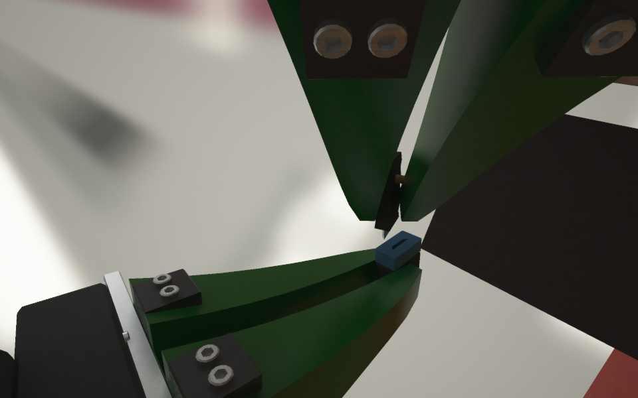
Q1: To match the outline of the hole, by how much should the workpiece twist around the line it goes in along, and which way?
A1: Clockwise, 19°.

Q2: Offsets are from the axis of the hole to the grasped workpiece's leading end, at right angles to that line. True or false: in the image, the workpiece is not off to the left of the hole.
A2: False
